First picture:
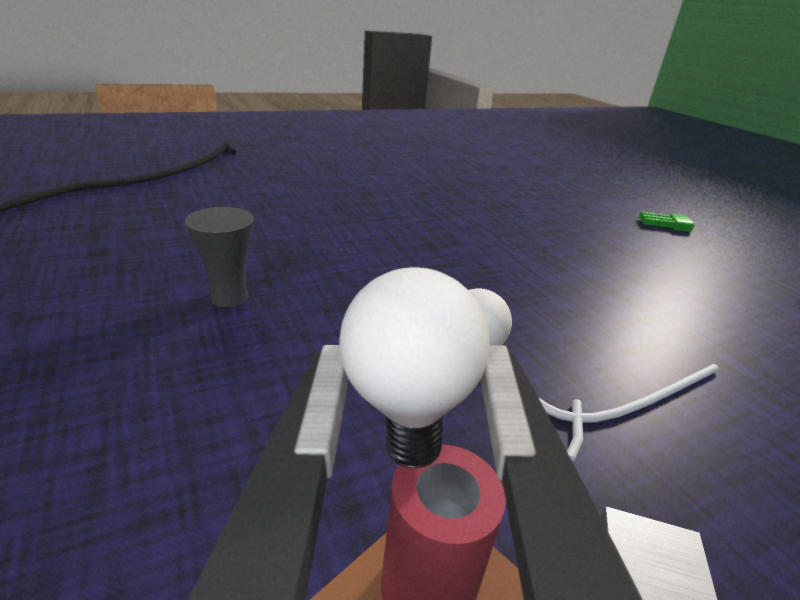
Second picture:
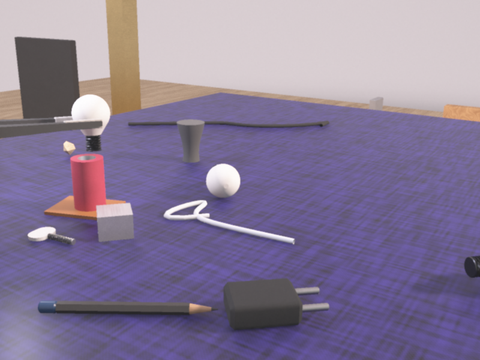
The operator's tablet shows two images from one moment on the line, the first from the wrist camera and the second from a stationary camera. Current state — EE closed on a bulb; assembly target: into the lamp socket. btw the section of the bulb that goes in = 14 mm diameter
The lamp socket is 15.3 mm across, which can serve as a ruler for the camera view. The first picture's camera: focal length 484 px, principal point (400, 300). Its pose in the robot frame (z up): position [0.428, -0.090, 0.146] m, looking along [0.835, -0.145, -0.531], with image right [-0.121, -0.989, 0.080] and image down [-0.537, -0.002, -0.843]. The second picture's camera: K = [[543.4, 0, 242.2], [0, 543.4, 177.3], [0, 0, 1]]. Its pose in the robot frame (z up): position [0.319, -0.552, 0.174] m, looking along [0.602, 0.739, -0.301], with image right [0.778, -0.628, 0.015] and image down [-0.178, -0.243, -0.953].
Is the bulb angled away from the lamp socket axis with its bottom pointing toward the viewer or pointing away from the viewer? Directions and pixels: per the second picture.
Toward
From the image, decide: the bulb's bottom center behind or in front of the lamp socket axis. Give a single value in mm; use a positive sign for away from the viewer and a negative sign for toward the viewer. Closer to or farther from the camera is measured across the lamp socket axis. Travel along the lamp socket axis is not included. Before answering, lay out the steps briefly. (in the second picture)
The second picture: bottom at (93, 150), lamp socket at (86, 157)
The first picture: bottom at (414, 447), lamp socket at (448, 489)
Let g be the gap along the axis, d the offset away from the second picture's camera, and s the offset to the right in the second picture
s ≈ 6.4 mm
In the second picture it looks 6.1 mm out along the axis: 0.97 g + 0.26 d = 6.1
In the first picture it looks -10.3 mm across the axis (right is positive): -1.0 d + 0.02 s = -10.3
Solving: g = 3.5 mm, d = 10.4 mm
Answer: 10.4
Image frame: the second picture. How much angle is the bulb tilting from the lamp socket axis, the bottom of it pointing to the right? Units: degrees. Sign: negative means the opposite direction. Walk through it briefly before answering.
Bottom at (93, 150)
30 mm back along its center line: (91, 116)
If it were straight, that would be at (91, 116)
The difference has a component of 0.2 px to the left
At about 1.2 px/mm, that's 0.2 / 1.2 = 0.2 mm
Its rear end leans asin(0.2 / 30) = 0° that way
Answer: 0
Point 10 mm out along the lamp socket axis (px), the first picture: (454, 461)
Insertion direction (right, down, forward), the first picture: [-0.08, 0.84, 0.53]
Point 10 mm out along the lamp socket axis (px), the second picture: (86, 146)
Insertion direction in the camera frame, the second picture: [-0.01, 0.95, 0.30]
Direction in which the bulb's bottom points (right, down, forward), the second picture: [0.02, 0.98, 0.21]
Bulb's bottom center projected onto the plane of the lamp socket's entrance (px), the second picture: (94, 154)
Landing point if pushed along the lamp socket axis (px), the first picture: (412, 456)
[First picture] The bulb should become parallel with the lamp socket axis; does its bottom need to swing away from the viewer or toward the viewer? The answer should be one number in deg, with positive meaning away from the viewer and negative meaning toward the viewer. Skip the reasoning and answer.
0
